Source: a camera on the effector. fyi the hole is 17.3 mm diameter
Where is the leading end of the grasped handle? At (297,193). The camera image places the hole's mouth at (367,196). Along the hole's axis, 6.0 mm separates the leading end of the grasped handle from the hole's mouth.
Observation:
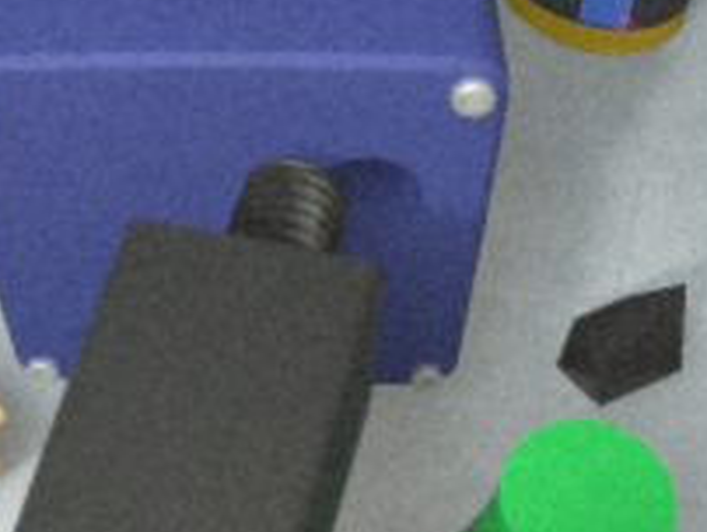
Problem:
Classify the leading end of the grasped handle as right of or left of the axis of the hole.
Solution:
left
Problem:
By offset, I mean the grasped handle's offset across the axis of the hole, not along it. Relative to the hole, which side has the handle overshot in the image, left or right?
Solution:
Left
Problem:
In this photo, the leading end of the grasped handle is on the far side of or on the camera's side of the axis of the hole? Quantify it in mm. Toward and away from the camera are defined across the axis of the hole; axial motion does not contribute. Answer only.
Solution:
7 mm to the camera's side
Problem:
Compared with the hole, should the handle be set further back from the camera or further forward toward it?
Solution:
Further back
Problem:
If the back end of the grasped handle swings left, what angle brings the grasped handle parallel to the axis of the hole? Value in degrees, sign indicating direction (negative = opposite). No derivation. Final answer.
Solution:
-13
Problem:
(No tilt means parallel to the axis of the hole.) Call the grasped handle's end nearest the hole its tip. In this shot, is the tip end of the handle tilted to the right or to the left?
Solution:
It's tilted to the right.
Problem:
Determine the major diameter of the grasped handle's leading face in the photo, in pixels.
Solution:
100
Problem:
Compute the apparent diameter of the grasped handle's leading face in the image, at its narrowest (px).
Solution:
64
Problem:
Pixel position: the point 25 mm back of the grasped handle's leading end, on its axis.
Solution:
(252,329)
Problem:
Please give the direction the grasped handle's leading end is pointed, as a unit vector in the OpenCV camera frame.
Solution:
[0.26, -0.85, 0.46]
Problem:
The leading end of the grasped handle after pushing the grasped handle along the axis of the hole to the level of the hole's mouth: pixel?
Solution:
(298,163)
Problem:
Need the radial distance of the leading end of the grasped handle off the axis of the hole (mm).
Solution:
13
